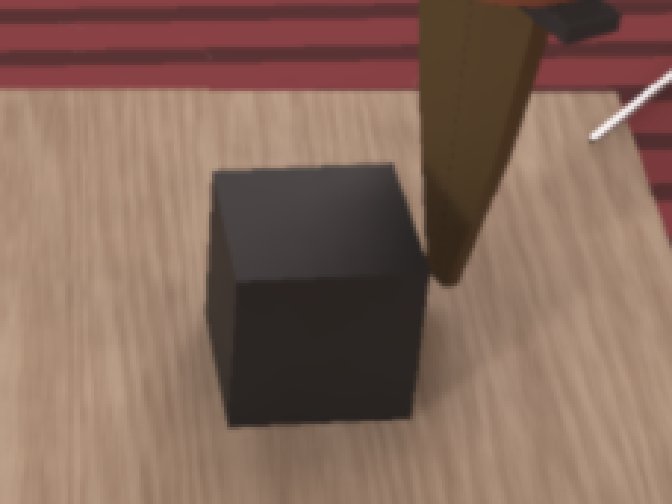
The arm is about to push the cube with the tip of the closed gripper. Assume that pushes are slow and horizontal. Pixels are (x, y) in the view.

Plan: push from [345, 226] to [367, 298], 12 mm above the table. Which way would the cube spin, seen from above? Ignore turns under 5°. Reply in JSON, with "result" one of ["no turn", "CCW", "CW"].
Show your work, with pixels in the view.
In the view, it goes mostly down.
The center of mass is at [311, 294]. Projected to the push's height, it's at [307, 332].
The push's line passes right of the center of mass.
Pushing down, right of the center of mass, turns it clockwise.
Answer: {"result": "CW"}
